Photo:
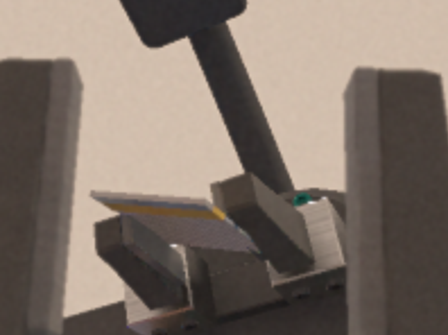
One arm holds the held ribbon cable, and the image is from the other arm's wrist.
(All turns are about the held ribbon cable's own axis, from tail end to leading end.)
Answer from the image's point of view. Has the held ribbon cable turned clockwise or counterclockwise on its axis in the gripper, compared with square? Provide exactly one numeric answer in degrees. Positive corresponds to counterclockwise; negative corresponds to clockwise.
-22
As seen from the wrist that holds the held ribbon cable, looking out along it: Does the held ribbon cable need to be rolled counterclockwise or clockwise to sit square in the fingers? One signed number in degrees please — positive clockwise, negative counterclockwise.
22
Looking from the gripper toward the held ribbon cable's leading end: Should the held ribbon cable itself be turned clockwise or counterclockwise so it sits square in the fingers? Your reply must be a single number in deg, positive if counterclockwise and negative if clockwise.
-22
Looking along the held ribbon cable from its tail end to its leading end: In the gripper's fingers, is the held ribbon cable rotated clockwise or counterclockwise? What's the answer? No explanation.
Counterclockwise
